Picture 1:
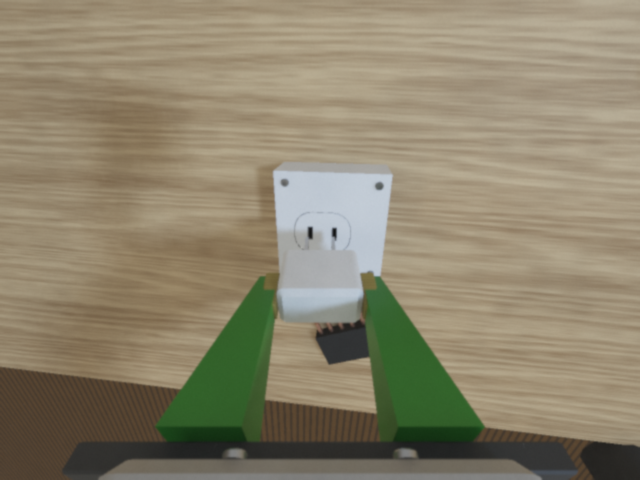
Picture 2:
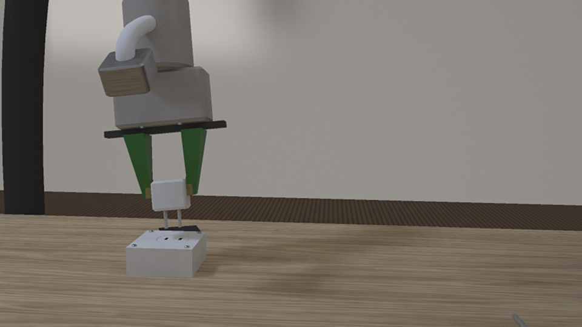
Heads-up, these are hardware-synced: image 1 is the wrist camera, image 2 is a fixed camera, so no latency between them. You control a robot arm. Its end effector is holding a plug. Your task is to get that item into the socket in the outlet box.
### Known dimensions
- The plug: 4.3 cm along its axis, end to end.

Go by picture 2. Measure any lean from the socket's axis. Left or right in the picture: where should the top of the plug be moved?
Right
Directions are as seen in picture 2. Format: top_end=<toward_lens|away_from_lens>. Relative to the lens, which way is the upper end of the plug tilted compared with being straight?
top_end=away_from_lens
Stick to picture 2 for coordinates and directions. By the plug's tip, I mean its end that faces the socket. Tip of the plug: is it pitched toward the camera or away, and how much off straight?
Toward, 11°
